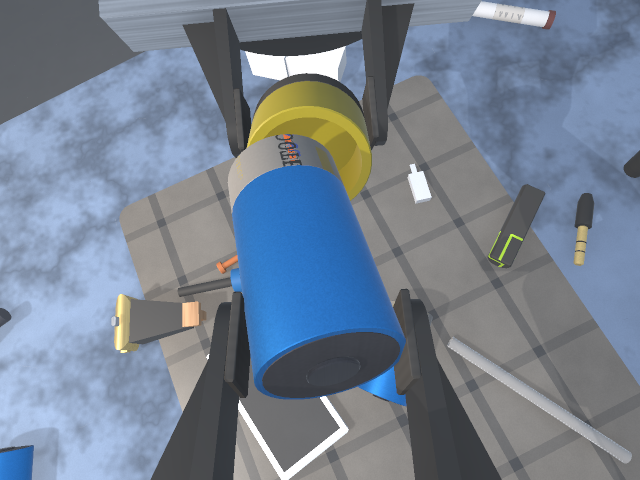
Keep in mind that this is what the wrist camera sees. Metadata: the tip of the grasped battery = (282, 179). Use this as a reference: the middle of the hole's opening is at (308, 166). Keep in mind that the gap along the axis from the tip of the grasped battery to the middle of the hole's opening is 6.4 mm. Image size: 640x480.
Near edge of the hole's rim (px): (312, 117)
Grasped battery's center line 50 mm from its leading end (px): (320, 323)
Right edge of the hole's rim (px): (361, 169)
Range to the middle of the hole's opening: 13.0 cm
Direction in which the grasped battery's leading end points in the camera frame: [-0.22, -0.75, 0.63]
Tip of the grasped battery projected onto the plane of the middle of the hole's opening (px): (283, 167)
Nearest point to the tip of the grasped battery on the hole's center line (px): (308, 178)
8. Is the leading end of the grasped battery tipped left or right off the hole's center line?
Left
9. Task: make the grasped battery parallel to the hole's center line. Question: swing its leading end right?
Yes
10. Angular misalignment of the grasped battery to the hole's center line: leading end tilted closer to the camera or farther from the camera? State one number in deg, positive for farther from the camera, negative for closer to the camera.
-5.1
